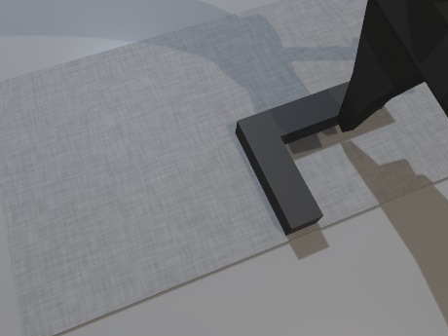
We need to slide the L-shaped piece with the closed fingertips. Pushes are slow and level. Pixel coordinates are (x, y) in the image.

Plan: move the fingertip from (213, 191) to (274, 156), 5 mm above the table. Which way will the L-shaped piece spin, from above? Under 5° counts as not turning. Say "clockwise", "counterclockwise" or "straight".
straight

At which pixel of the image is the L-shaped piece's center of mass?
(303, 137)

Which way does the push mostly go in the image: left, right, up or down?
right
